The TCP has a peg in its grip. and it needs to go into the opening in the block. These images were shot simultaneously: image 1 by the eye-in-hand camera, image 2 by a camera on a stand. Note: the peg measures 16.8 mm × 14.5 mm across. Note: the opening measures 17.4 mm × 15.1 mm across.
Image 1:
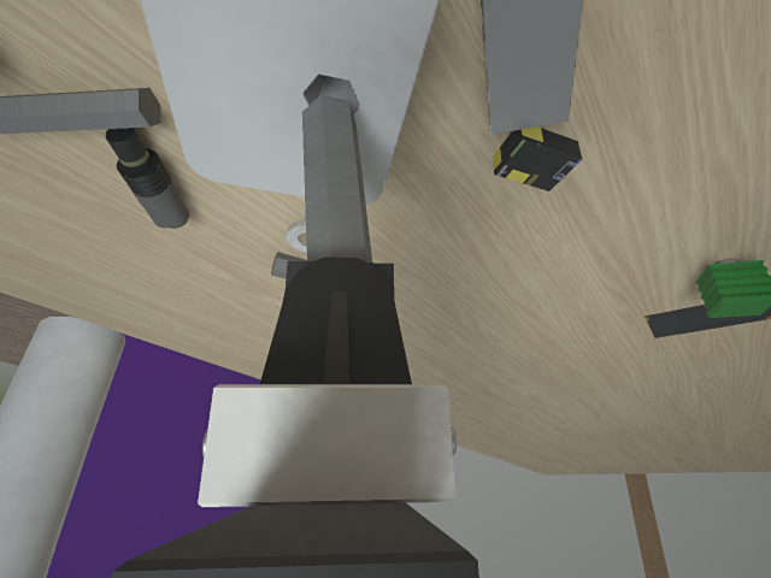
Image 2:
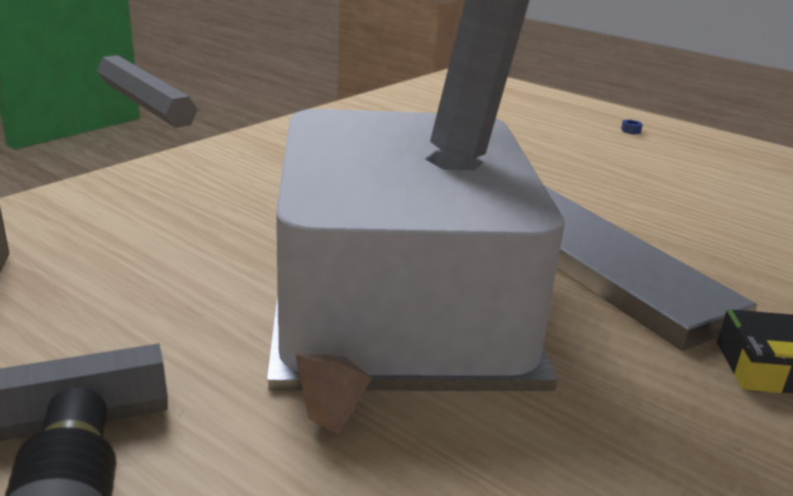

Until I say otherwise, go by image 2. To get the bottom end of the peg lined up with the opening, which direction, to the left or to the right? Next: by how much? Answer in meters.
Left, 0.0006 m
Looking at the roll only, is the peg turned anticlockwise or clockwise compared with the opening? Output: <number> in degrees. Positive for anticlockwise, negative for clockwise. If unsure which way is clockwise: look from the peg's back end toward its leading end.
-8
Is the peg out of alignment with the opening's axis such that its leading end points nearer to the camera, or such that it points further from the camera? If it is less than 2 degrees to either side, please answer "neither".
Nearer
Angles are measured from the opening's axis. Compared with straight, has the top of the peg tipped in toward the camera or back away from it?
It has tipped 3 degrees back away from the camera.
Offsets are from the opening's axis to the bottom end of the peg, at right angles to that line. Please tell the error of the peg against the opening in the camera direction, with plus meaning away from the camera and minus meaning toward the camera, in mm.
-2.5 mm
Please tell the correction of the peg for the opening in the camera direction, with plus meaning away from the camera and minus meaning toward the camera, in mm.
+2.5 mm
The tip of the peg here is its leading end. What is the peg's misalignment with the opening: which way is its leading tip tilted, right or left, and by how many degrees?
Left, 9 degrees
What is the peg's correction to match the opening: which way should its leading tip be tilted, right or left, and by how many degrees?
Right, 9 degrees
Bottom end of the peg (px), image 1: (329, 117)
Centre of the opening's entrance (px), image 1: (331, 100)
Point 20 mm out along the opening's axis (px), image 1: (324, 147)
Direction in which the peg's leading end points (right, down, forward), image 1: [-0.11, -0.88, 0.47]
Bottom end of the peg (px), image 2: (457, 147)
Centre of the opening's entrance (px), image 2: (454, 159)
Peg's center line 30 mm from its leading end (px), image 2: (485, 45)
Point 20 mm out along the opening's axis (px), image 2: (461, 94)
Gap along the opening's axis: 0.0047 m
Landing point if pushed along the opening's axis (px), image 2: (456, 163)
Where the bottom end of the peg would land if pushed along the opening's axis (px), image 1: (331, 107)
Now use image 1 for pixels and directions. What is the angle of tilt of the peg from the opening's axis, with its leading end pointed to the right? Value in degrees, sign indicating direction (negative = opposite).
-9
